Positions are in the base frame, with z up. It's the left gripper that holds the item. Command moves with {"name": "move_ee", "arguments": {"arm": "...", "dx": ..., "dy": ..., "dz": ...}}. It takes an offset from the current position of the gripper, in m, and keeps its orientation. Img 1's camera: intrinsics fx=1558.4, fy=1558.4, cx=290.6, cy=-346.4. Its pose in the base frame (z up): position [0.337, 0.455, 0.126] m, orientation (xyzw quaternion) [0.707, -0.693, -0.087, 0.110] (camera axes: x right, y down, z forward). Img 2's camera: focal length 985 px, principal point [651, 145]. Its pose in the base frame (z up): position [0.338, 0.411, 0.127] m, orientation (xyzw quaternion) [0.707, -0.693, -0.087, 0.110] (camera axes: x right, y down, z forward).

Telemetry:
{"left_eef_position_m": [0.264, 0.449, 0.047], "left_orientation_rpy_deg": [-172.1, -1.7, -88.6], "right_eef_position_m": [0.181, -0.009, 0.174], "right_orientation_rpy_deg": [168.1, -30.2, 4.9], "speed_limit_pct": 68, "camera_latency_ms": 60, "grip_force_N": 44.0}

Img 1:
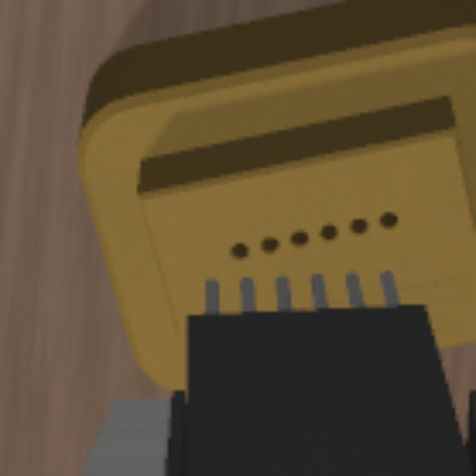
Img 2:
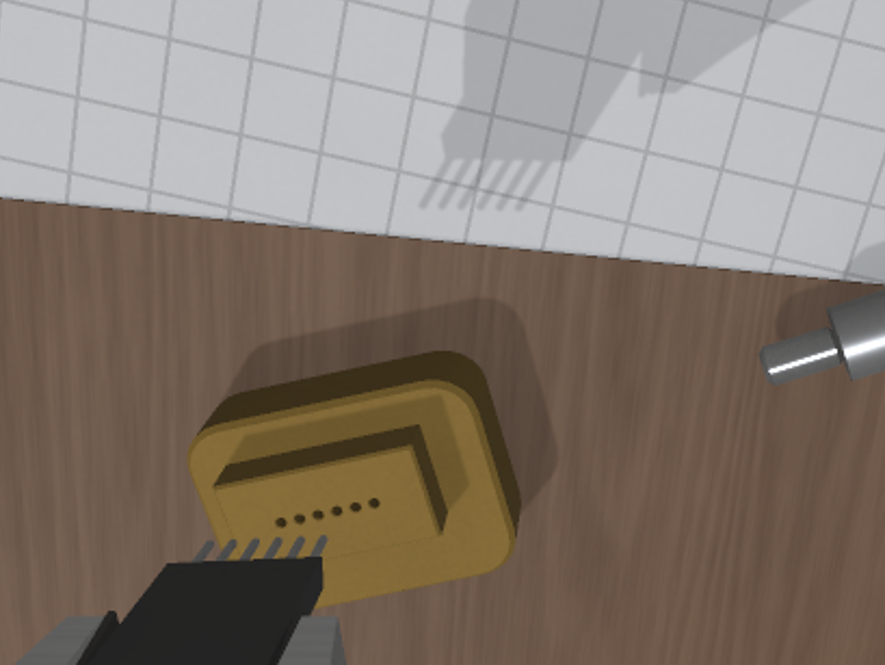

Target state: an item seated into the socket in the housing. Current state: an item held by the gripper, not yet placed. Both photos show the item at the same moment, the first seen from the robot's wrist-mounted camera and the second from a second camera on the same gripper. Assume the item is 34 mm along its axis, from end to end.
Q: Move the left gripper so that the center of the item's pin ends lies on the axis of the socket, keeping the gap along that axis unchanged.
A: {"name": "move_ee", "arguments": {"arm": "left", "dx": -0.008, "dy": -0.002, "dz": 0.000}}
